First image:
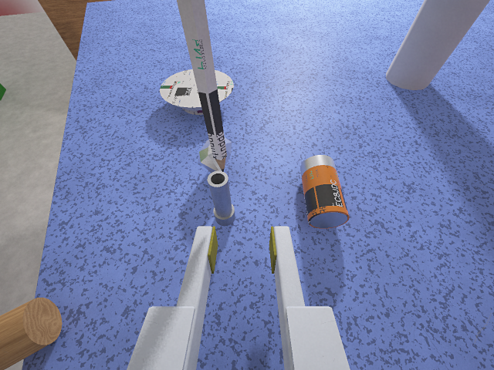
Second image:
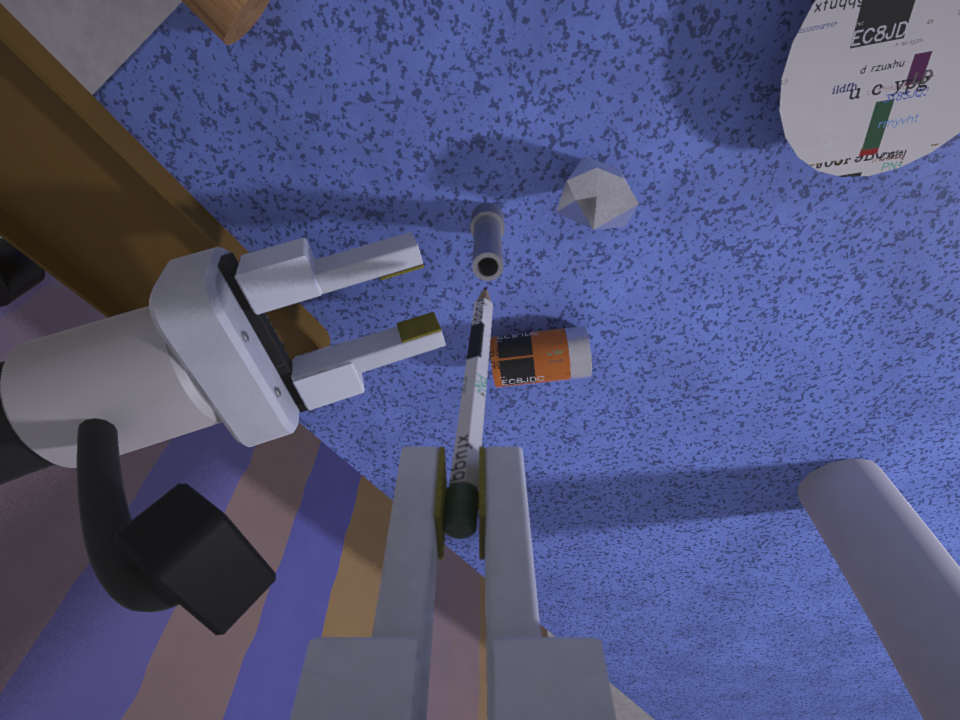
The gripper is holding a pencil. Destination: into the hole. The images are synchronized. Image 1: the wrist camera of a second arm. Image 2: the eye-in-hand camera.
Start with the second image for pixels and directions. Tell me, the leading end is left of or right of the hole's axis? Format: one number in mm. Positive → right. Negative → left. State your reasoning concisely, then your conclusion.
Leading end at [485, 287], hole at [487, 267]
Gap along the axis ≈ 10.4 mm
Pushed straight in, it lands at [485, 276]
Its miss has a component of 2.5 px left
Scale that way ≈ 2.13 px/mm
Offset = 2.5 / 2.13 = 1.2 mm
Final answer: -1.2

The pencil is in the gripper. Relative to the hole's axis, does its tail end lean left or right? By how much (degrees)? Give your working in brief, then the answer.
Leading end at [485, 287]
50 mm back along its center line: [478, 353]
If it were straight, that would be at [485, 354]
The difference has a component of 7.3 px left
At about 2.66 px/mm, that's 7.3 / 2.66 = 2.7 mm
Its tail end leans asin(2.7 / 50) = 3° that way, so its leading end points right
Final answer: left, 3°

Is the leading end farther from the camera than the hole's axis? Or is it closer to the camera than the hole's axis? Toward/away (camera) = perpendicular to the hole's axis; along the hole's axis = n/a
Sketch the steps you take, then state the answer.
The second image: leading end at [485, 287], hole at [487, 267]
The first image: leading end at [223, 171], hole at [217, 178]
Let g be the gap along the axis, d the offset away from the second image's camera, and s the offset to the right in the second image
s ≈ -1.2 mm
In the second image it looks 9.3 mm out along the axis: 0.46 g + 0.89 d = 9.3
In the first image it looks 4.1 mm out along the axis: 0.63 g - 0.31 d + 0.72 s = 4.1
Solving: g = 10.4 mm, d = 5.1 mm
Final answer: farther
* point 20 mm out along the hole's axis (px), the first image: [213, 158]
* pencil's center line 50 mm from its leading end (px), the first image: [210, 103]
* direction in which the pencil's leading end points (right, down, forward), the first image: [0.00, 0.52, 0.86]
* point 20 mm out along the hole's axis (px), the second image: [488, 288]
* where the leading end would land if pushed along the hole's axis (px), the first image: [224, 181]

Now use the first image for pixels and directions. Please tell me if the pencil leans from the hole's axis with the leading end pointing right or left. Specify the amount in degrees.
right, 1°

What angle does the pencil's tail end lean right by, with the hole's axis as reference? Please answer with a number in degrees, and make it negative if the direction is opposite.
-1
